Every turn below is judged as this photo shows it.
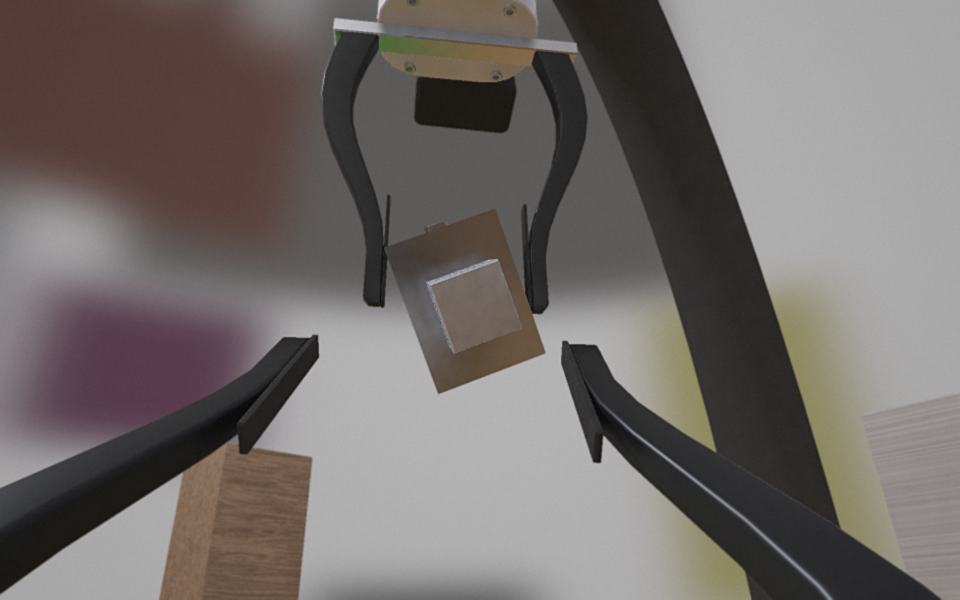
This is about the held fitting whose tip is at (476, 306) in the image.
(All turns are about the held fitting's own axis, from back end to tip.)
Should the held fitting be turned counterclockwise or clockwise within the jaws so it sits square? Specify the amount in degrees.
23 degrees clockwise

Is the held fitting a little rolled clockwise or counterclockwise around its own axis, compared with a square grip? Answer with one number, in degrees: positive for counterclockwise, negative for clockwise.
23
